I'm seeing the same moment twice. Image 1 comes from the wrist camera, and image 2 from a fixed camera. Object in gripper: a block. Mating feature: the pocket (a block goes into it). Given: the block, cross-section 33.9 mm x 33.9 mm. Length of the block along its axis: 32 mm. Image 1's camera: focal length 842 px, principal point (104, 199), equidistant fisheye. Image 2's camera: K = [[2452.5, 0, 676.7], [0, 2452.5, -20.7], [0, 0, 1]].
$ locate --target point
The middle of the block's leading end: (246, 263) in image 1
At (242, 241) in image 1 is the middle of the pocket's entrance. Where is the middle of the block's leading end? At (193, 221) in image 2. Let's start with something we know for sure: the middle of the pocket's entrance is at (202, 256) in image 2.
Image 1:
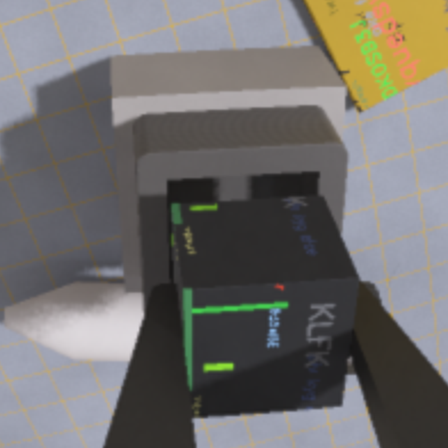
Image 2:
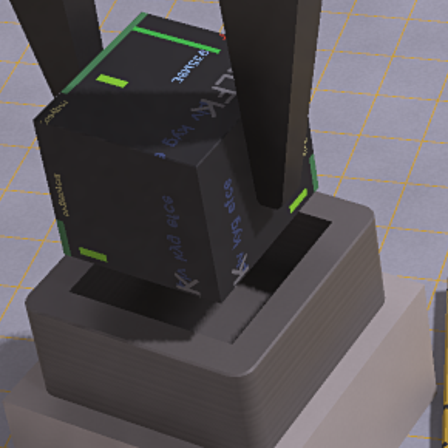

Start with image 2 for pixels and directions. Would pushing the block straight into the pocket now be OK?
Yes. It's lined up and straight, so slide it straight in.
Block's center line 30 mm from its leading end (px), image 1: (267, 346)
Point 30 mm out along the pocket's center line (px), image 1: (262, 317)
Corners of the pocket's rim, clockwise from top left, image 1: (166, 179), (319, 170), (310, 296), (170, 305)
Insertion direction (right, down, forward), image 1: [0.00, -0.49, 0.87]
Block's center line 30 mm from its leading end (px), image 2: (169, 95)
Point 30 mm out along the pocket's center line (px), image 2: (179, 133)
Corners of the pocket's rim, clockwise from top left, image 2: (175, 174), (332, 221), (232, 344), (68, 291)
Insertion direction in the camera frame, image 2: [0.02, 0.80, 0.59]
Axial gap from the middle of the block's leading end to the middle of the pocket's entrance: 8.9 mm
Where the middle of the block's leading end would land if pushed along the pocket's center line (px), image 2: (200, 256)
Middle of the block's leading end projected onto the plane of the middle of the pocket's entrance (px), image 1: (241, 242)
